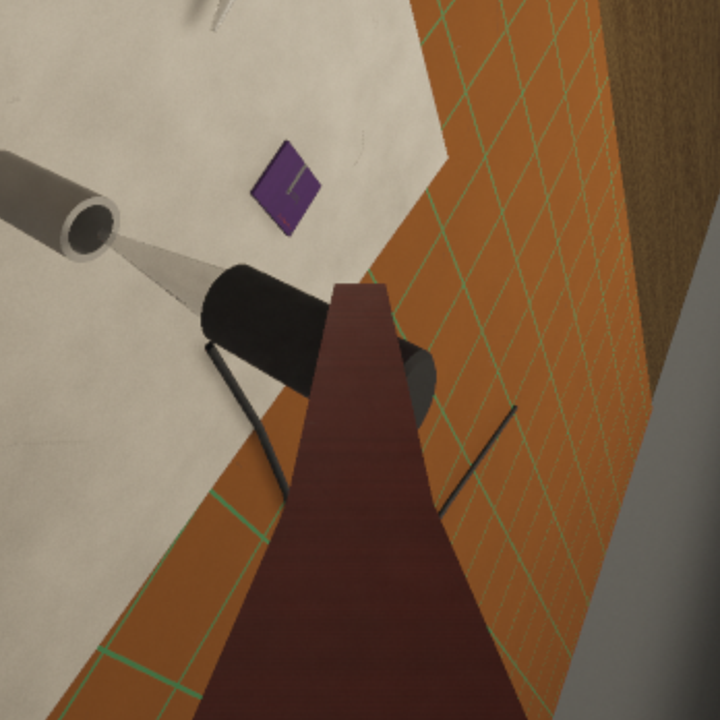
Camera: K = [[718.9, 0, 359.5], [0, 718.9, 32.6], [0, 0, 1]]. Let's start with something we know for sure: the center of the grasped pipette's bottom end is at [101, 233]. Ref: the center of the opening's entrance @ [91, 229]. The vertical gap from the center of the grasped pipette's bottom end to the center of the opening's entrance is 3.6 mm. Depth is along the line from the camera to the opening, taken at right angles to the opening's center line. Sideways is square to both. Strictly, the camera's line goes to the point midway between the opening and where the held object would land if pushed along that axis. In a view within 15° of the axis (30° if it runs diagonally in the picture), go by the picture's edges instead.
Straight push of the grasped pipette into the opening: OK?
Yes. It's lined up and straight, so guide it straight in.
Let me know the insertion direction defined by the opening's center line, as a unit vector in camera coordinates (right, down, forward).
[-0.80, -0.14, 0.59]
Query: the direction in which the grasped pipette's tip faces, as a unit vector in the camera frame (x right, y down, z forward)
[-0.80, -0.15, 0.59]
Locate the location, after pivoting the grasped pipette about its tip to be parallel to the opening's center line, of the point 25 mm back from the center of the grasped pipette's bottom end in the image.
[176, 273]
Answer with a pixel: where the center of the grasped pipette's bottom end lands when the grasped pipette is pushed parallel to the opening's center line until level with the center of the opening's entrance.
[91, 228]
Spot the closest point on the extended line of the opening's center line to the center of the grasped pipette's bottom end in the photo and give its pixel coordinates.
[100, 234]
